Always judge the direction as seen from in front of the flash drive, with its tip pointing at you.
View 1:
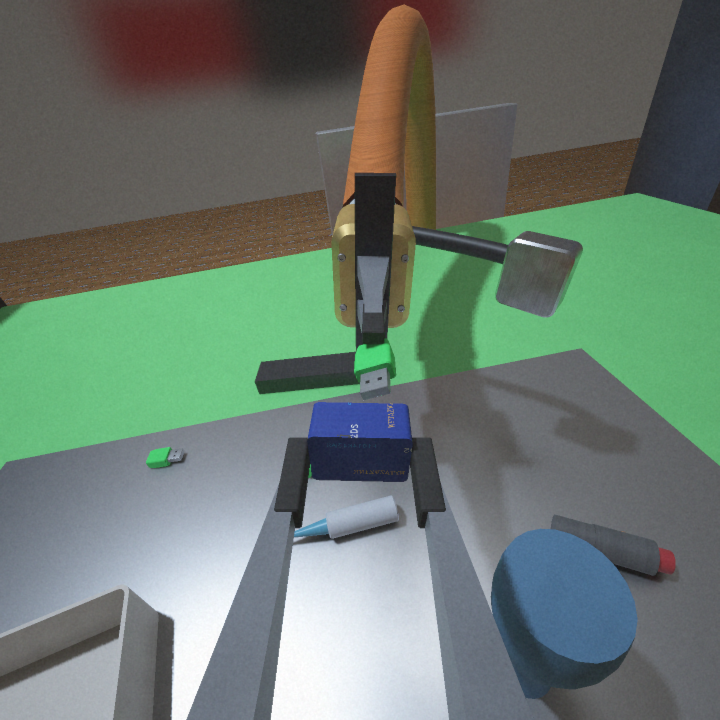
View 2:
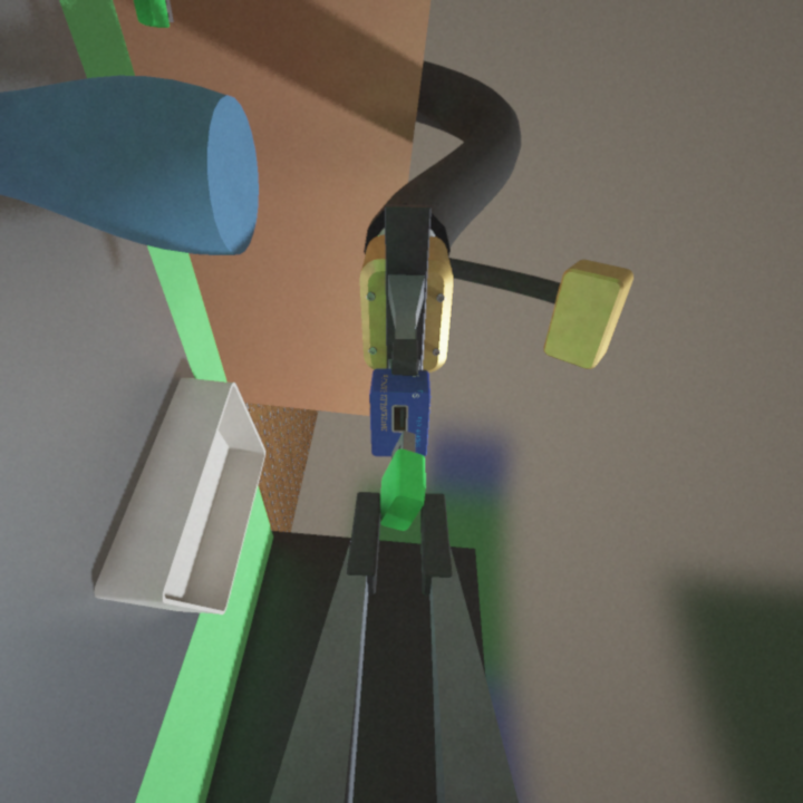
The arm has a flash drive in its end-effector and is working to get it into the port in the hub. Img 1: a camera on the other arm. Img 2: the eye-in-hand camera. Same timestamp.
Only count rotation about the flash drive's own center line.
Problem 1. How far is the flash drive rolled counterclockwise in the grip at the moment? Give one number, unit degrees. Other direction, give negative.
+20.6
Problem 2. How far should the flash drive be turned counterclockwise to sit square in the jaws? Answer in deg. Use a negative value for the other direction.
-20.6
